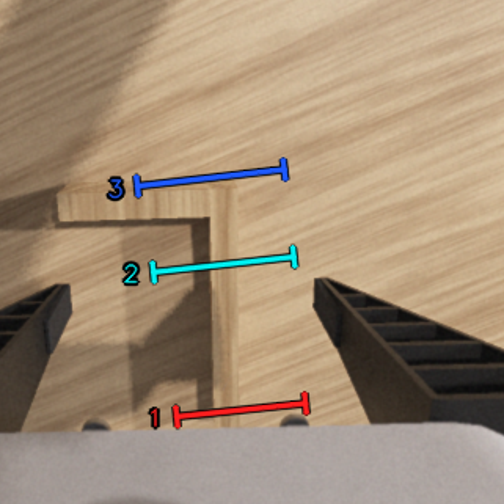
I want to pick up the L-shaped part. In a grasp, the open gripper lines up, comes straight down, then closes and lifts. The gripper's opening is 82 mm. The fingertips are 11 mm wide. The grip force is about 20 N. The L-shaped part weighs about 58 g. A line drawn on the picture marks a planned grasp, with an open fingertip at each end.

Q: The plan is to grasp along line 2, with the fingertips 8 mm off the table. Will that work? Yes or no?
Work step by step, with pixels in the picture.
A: Open fingertips: (153, 272) and (293, 256)
Way in: clear.
The fingers overlap it by 21 mm from their tips.
Width at the pads: 14 mm
Once gripped, the pads press on it head-on.
Weight: about 58 g
Center of mass: (194, 270), 16 mm horizontally from the middle of where it's gripped
The pads can hold that.
Answer: Yes
